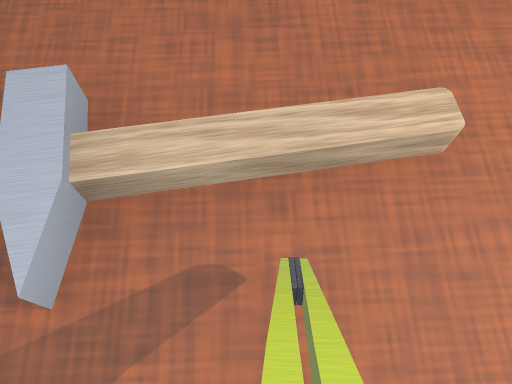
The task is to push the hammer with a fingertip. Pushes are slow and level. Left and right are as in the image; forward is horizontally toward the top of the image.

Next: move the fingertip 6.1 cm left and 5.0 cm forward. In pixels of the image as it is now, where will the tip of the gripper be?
(139, 144)

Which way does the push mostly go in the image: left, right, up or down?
left

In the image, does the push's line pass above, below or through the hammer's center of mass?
Above it

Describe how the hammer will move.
It slides, and turns counterclockwise by about 20° (seen from above).
